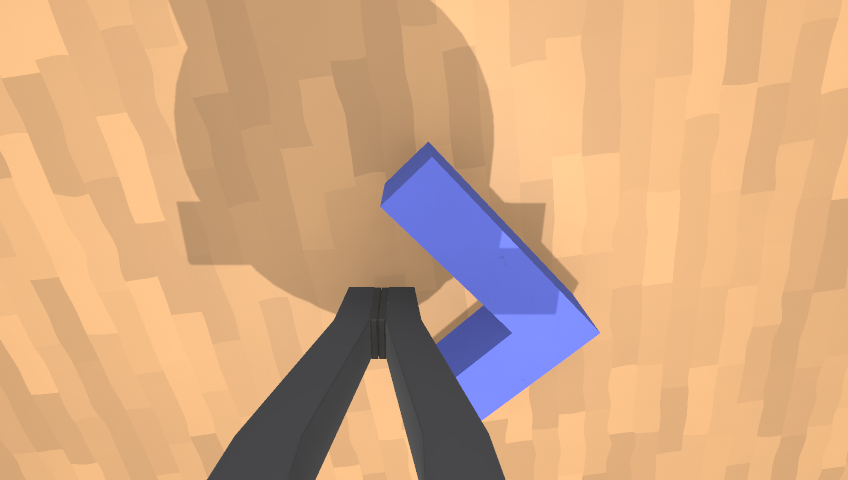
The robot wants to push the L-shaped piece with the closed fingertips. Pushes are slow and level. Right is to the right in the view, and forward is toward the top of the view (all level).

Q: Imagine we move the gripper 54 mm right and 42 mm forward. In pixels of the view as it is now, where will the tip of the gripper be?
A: (534, 194)

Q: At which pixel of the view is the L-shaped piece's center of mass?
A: (483, 301)

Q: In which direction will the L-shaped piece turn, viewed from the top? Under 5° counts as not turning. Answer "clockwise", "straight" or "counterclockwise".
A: clockwise

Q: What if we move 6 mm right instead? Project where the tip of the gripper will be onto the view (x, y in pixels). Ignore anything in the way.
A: (397, 305)

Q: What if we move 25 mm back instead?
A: (384, 360)
